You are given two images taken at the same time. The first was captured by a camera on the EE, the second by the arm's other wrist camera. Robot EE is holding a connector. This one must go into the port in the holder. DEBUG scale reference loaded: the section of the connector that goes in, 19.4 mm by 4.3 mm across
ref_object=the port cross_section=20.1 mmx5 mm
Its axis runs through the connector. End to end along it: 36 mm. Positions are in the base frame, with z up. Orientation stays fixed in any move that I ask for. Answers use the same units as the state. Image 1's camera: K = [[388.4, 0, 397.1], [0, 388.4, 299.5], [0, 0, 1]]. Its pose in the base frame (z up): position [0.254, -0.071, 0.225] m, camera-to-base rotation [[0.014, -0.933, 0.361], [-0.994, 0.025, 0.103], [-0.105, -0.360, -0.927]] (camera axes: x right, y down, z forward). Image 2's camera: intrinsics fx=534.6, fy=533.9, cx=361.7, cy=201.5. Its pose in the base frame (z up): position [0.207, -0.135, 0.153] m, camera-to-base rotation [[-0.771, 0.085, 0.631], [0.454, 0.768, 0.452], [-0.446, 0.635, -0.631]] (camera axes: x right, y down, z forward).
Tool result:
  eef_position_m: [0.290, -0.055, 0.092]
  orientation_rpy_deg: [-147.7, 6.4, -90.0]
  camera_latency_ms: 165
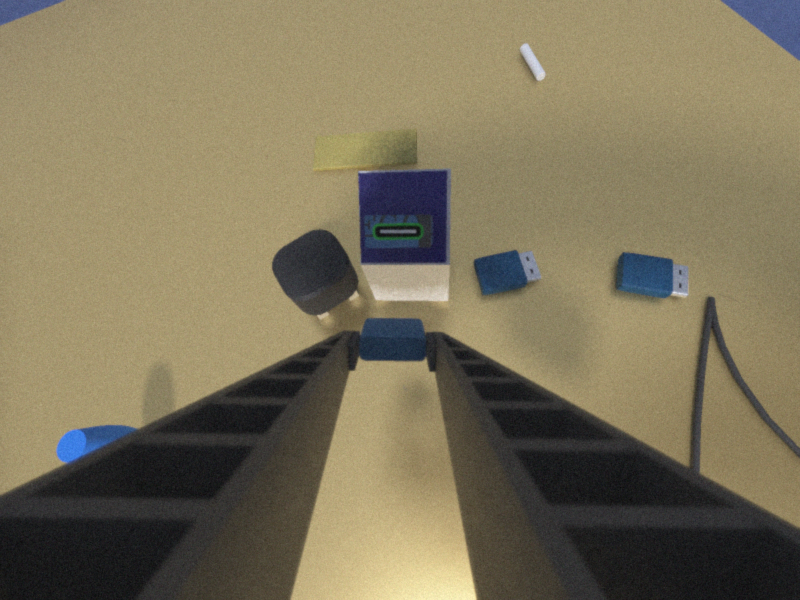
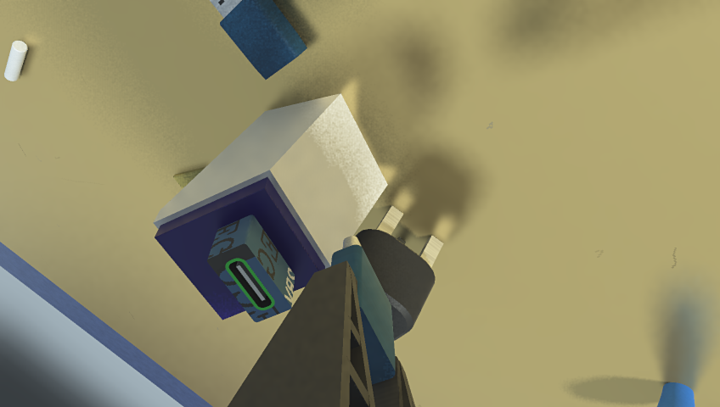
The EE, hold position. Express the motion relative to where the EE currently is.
[0.000, 0.000, 0.000]
